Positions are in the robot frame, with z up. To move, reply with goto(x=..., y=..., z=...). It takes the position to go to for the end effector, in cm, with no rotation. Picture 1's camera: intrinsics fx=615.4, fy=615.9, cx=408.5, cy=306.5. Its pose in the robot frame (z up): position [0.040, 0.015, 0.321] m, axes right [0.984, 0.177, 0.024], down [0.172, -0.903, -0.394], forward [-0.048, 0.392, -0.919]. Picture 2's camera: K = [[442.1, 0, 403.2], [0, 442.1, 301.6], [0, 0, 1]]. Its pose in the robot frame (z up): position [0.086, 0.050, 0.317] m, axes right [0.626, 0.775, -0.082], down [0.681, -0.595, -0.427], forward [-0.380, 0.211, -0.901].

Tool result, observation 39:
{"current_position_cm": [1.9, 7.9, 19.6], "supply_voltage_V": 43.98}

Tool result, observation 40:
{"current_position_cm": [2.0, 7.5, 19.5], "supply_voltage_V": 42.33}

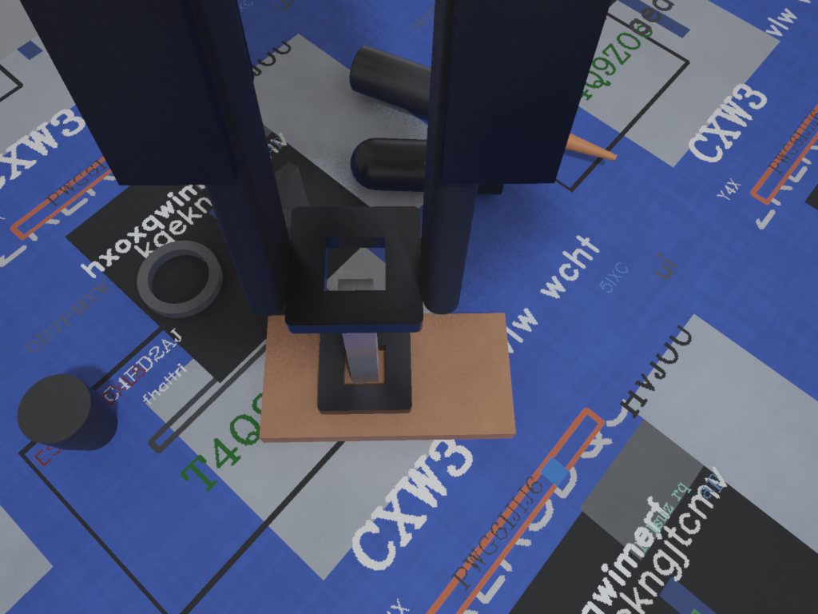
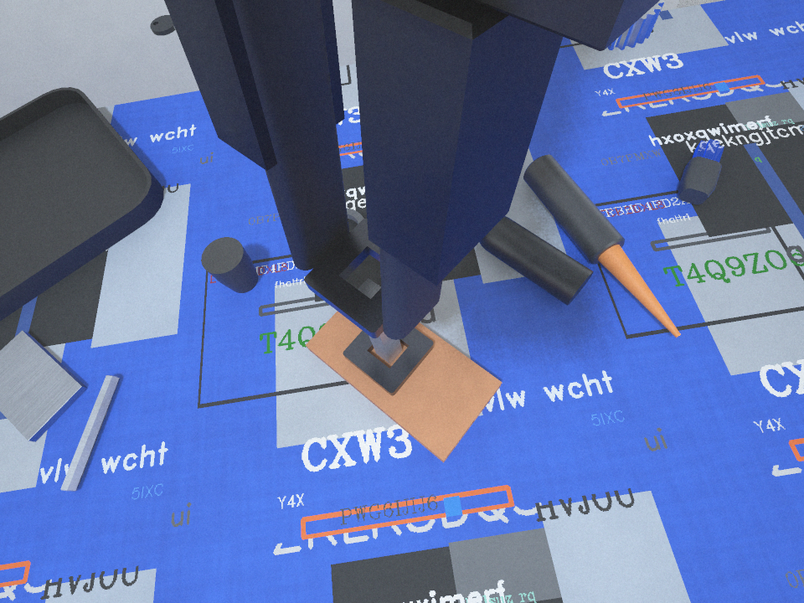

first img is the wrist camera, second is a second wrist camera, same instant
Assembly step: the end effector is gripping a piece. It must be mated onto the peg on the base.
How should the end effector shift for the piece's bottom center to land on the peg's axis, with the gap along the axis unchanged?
goto(x=2.0, y=7.3, z=19.5)
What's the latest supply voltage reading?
42.33 V
